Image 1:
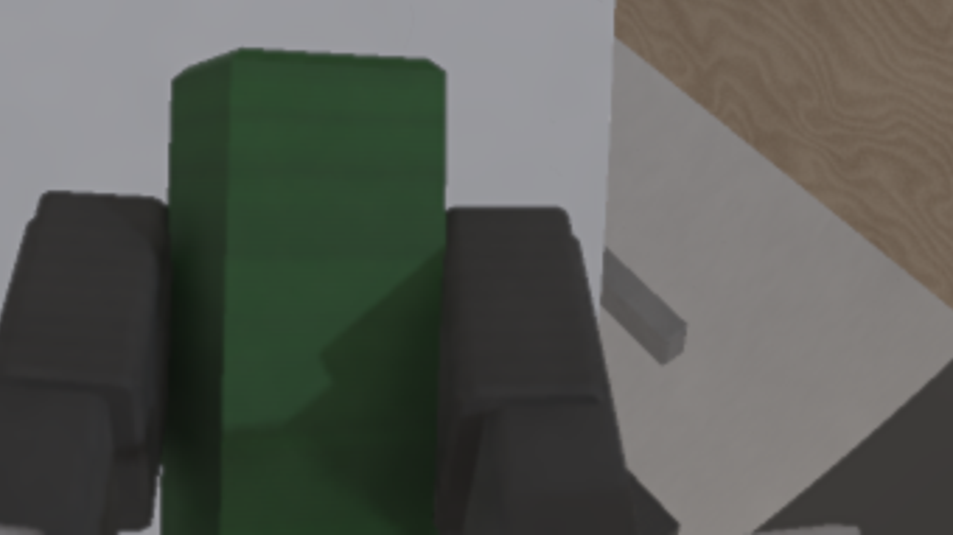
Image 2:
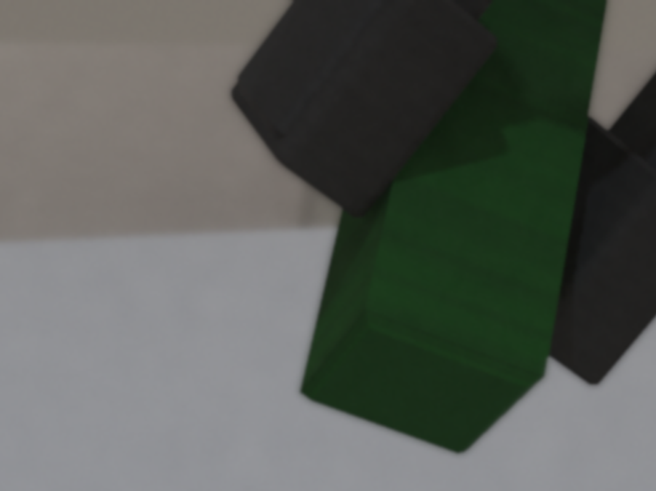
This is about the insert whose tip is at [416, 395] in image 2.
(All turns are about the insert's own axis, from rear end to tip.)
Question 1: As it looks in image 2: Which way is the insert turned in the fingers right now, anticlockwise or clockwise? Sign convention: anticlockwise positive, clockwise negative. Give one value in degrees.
20
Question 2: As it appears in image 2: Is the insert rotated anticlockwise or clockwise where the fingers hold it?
anticlockwise
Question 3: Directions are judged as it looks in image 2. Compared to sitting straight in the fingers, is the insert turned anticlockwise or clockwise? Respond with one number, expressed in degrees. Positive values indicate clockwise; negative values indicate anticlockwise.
-20
